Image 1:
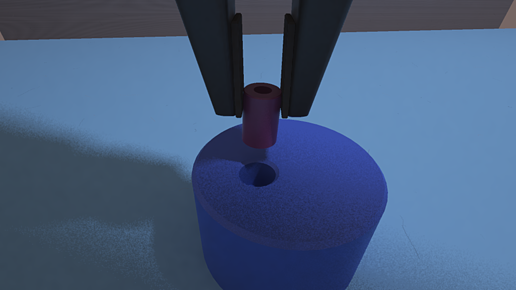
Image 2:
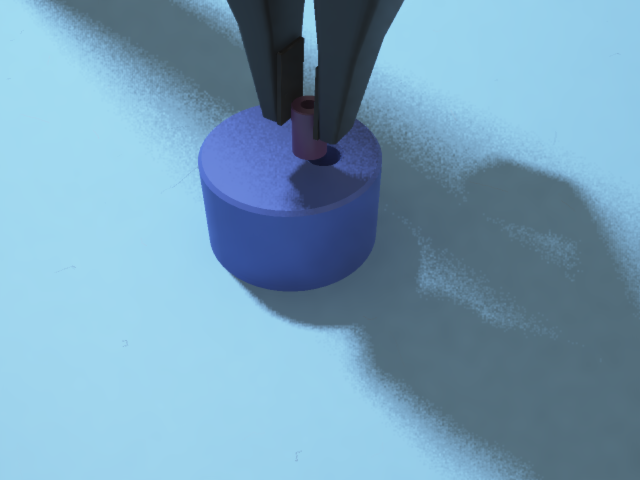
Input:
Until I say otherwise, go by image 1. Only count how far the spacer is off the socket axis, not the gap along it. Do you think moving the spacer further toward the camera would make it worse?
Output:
No
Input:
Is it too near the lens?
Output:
No
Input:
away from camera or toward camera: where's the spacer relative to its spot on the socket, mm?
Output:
away from camera, 8.2 mm
